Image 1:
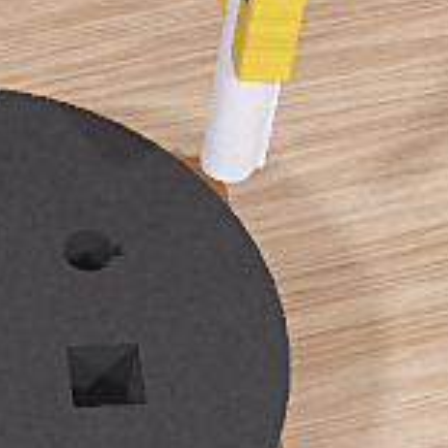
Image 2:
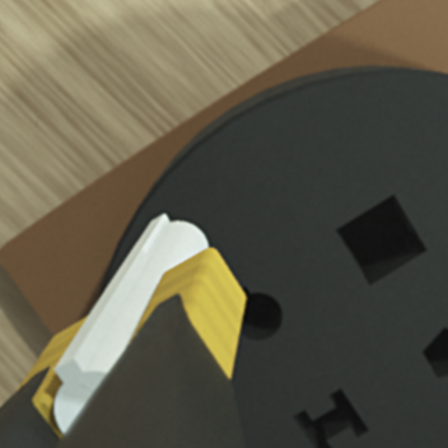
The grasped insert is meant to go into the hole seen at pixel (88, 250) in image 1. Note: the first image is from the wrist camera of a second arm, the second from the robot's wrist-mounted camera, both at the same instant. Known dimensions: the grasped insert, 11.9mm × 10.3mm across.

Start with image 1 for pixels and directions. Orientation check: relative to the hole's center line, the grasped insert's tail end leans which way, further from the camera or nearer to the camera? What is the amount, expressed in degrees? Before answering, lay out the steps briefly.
If it were straight, the grasped insert would be seen about 42° from end-on
It's seen about 47° from end-on
Its tail end leans 47 - 42 = 5° further from the camera, so its tip points nearer to the camera
Answer: further, 5°
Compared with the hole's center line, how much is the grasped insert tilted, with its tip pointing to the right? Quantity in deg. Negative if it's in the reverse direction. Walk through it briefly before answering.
Tip at (227, 163)
10 mm back along its center line: (234, 124)
If it were straight, that would be at (235, 128)
The difference has a component of 1.5 px to the left
At about 5.36 px/mm, that's 1.5 / 5.36 = 0.3 mm
Its tail end leans asin(0.3 / 10) = 2° that way, so its tip points to the right
Answer: 2
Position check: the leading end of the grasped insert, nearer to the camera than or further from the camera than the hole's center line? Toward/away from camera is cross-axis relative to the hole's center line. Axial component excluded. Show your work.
Image 1: tip at (227, 163), hole at (88, 250)
Image 2: tip at (179, 250), hole at (257, 316)
Let g be the gap along the axis, d the offset away from image 1's camera, and s the offset to the right in image 1
s ≈ 24.0 mm
In image 1 it looks 20.3 mm out along the axis: 0.62 g + 0.78 d - 0.05 s = 20.3
In image 2 it looks -13.0 mm across the axis (right is positive): -0.97 d - 0.24 s = -13.0
Solving: g = 25.3 mm, d = 7.5 mm
Answer: further
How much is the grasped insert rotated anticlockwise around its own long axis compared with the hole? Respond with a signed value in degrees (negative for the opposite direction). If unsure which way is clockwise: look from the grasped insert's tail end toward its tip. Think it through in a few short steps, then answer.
Across its tip, its midline runs from (196, 163) to (257, 162)
Matched to the hole, that would run from (196, 164) to (257, 162)
So it's rolled about 2° clockwise
Answer: -2
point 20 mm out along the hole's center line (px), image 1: (96, 187)
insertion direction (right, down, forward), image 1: [-0.01, 0.62, 0.79]
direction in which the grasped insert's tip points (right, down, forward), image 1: [0.00, 0.68, 0.73]
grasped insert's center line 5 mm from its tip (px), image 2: (174, 258)
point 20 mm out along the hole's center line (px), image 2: (259, 351)
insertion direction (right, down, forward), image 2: [-0.07, -0.29, 0.96]
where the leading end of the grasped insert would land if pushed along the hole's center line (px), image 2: (188, 219)
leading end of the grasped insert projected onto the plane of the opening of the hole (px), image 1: (208, 244)
